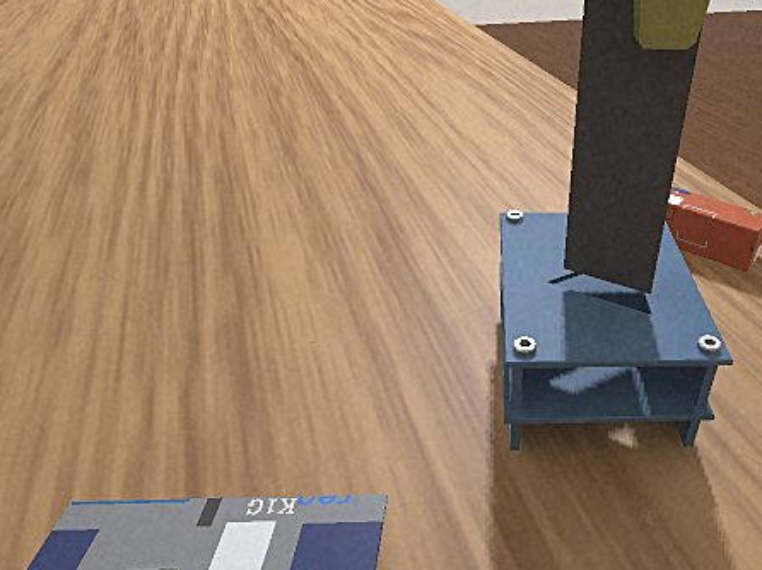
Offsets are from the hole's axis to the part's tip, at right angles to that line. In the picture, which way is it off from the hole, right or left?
right
